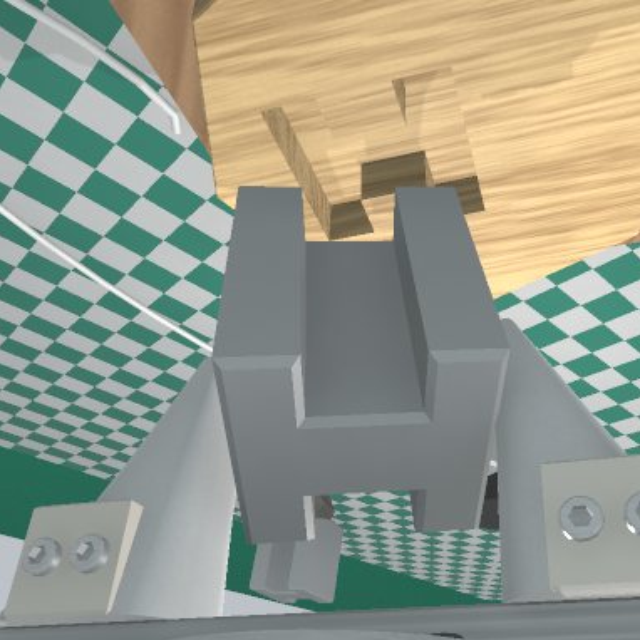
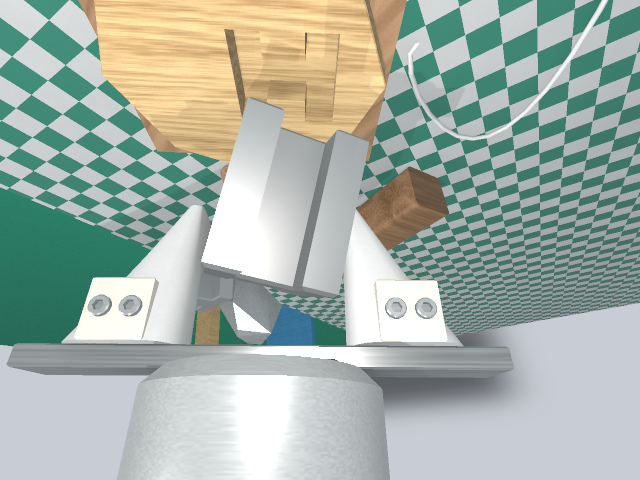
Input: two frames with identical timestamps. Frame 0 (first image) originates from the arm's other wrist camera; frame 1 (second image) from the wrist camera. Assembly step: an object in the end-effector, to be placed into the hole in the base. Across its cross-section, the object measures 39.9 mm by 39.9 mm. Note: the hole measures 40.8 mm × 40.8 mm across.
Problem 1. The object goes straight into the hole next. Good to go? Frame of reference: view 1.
No. Tilt the object's rear end 4.0 deg left and 18.5 deg away from the camera, pivoting on its leading end. Roll it 18.5 deg counterclockwise, as seen from its rear end. Move the object 6.6 mm right and 1.1 mm towards the camera. Then push it straight in.
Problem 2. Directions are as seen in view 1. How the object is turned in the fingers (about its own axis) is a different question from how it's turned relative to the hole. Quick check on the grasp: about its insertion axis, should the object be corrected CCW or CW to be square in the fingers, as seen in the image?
CCW
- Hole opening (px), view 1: [382, 165]
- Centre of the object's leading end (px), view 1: [350, 275]
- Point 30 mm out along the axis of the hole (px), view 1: [382, 268]
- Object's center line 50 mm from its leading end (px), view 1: [364, 450]
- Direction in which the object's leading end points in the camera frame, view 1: [-0.13, -0.67, 0.73]
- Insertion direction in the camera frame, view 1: [-0.04, -0.87, 0.49]
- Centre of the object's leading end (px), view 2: [296, 142]
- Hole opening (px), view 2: [284, 81]
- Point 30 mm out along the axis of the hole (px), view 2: [278, 137]
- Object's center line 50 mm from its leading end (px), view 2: [262, 278]
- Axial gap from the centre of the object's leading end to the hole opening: 31.3 mm
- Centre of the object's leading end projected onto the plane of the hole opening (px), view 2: [301, 84]
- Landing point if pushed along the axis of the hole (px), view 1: [353, 167]
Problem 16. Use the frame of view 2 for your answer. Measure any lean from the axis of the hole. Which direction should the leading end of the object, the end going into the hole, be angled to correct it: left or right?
left
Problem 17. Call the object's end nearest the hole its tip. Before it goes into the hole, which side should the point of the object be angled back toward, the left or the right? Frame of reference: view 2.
It should be angled back toward the left.
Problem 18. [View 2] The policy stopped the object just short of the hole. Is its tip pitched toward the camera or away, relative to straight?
Its tip is pitched toward the camera.
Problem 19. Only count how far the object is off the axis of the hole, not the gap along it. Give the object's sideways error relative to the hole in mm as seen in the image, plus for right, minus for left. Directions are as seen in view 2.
+6.6 mm
